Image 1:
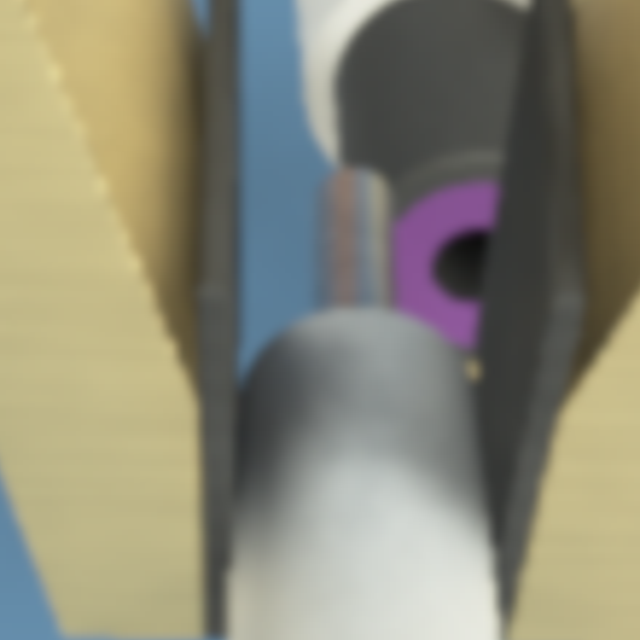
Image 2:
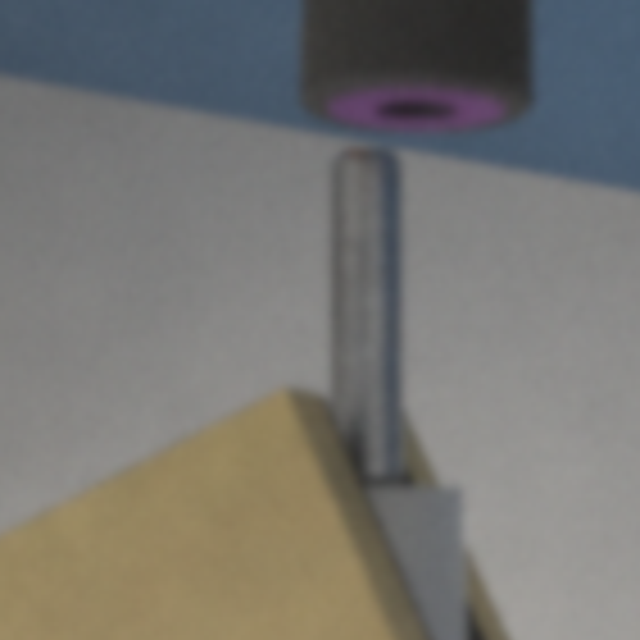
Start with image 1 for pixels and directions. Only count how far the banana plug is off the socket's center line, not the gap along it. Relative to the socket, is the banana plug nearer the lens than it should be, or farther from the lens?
Nearer
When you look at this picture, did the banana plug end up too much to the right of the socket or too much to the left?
left
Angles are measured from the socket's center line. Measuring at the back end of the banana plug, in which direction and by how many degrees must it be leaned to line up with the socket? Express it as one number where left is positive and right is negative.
-2°
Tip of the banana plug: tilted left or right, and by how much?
Right by 2°
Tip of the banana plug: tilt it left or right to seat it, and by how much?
Left by 2°
